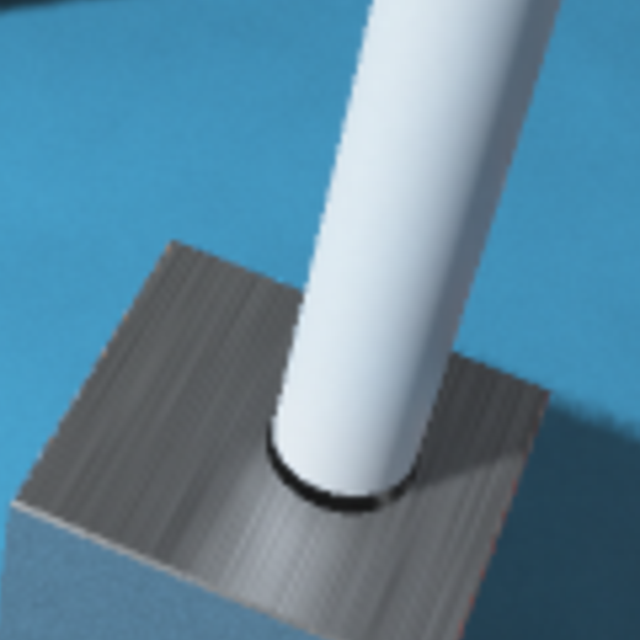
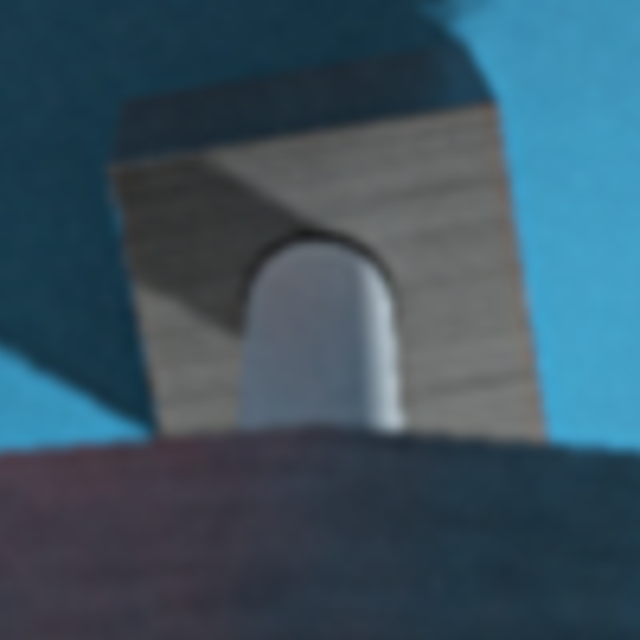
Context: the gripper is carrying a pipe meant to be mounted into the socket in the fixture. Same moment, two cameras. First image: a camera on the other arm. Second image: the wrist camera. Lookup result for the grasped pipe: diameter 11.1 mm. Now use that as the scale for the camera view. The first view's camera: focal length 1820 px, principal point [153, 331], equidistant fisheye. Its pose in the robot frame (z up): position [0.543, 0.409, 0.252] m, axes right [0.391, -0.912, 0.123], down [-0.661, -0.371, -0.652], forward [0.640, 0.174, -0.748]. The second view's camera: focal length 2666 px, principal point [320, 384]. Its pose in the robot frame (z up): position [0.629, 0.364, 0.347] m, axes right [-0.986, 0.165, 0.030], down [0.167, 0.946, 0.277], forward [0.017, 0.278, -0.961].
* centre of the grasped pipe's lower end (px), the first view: [345, 438]
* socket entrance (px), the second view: [318, 304]
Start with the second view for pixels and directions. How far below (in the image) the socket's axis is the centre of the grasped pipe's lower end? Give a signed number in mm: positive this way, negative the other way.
0
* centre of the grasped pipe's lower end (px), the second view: [318, 310]
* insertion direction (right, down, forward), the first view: [-0.12, 0.65, 0.75]
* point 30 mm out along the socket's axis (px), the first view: [435, 169]
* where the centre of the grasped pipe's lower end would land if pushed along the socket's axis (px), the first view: [341, 449]
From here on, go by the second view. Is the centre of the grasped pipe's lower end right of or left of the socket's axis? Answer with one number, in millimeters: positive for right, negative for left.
0
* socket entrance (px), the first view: [342, 450]
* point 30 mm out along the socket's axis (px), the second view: [331, 414]
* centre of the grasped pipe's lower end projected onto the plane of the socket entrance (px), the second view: [318, 305]
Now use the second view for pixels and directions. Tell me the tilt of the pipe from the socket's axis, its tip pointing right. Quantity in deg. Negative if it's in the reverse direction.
2
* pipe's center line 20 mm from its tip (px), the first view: [398, 249]
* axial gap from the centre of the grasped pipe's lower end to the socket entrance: 1 mm
